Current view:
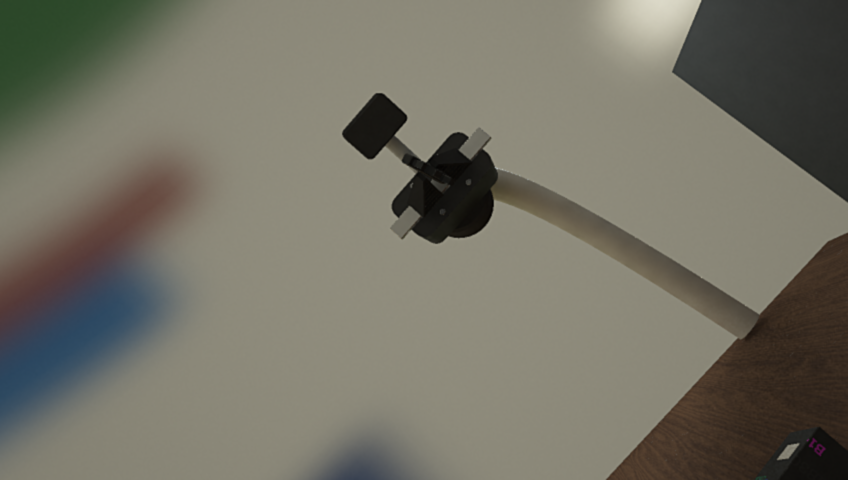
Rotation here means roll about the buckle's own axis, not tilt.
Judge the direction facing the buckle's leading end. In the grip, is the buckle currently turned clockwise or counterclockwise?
Counterclockwise

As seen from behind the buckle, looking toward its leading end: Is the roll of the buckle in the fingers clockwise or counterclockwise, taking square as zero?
Clockwise
